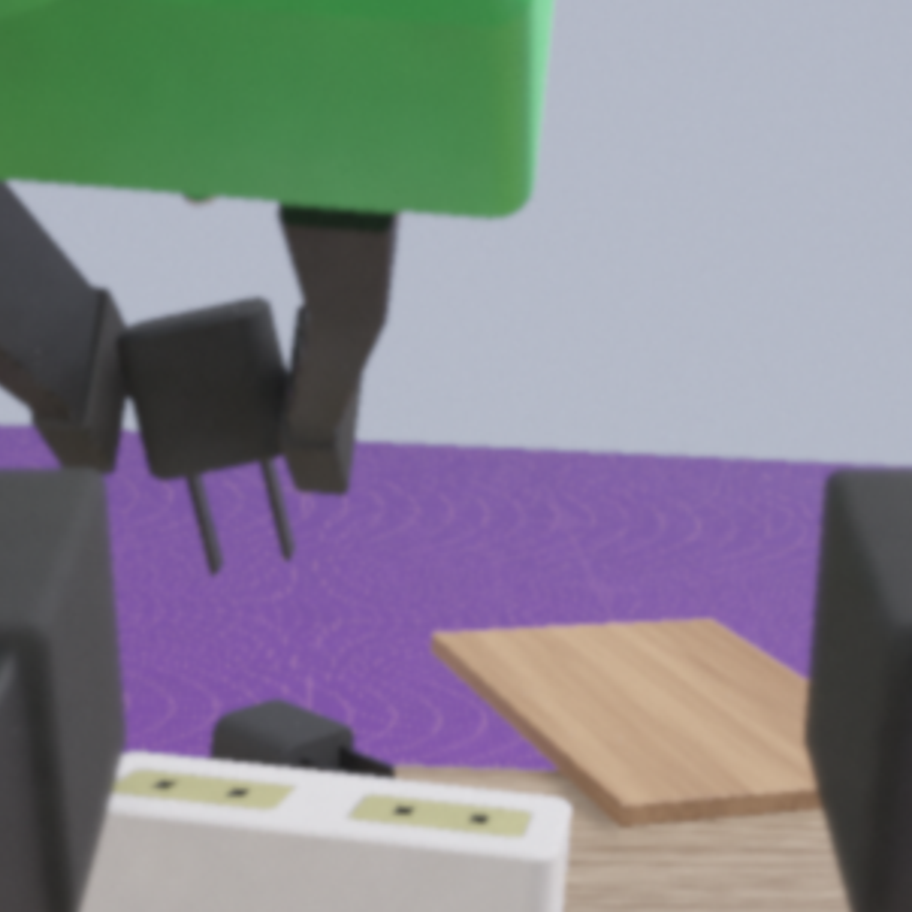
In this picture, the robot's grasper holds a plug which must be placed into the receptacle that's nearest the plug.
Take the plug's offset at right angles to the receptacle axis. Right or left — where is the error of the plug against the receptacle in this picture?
Right
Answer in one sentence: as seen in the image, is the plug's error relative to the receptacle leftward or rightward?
Its error is rightward.
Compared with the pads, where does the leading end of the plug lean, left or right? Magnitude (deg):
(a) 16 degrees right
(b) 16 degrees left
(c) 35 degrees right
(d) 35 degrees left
a
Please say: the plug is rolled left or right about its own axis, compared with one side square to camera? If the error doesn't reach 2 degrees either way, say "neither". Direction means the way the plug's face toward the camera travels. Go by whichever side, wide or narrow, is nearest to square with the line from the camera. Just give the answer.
Left
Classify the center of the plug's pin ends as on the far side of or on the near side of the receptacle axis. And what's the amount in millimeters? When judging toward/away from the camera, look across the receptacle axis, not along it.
Hard to tell from this view: somewhere between 7.0 mm to the near side and 4.0 mm to the far side. I'd look again from closer, or from another side.
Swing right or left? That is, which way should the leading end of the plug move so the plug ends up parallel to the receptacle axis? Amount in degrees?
18 degrees left
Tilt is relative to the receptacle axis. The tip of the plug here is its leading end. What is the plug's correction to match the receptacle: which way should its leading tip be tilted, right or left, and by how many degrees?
Left, 18 degrees
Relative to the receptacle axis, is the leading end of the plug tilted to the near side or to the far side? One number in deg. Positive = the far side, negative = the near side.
+10
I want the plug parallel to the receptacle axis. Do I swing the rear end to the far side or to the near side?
Far side
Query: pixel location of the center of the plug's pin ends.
(253, 564)
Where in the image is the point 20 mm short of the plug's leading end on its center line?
(225, 451)
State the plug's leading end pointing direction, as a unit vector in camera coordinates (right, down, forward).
[0.21, 0.96, 0.20]
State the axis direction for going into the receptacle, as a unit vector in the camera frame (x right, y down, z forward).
[-0.09, 1.00, 0.01]
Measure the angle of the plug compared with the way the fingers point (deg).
59
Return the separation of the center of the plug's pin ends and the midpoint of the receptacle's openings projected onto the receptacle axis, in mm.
38.2
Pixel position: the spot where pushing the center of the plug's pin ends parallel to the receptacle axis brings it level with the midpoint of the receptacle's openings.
(234, 788)
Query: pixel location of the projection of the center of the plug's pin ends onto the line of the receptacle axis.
(220, 562)
